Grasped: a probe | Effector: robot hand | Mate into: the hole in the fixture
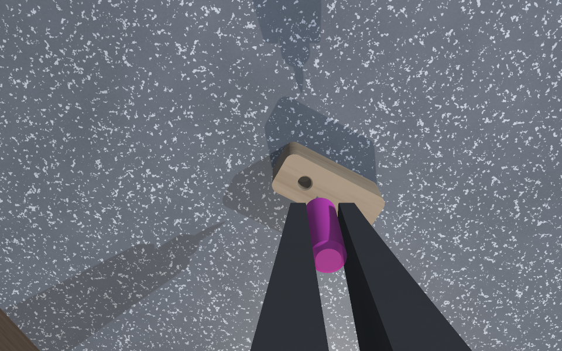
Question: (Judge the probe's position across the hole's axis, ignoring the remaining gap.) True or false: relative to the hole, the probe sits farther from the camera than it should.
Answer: True

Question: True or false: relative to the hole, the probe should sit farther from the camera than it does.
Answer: False

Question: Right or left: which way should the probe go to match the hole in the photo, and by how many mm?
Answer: Left, 5 mm

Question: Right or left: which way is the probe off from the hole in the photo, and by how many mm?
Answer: Right, 5 mm
